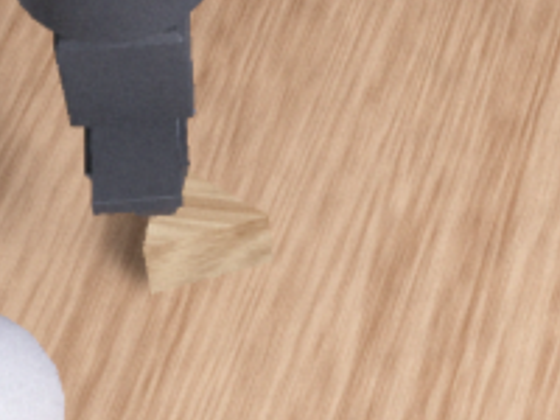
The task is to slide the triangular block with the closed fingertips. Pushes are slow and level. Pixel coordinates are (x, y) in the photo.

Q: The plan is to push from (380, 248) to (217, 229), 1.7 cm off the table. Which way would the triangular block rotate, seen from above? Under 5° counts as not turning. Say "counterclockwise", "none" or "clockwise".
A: none
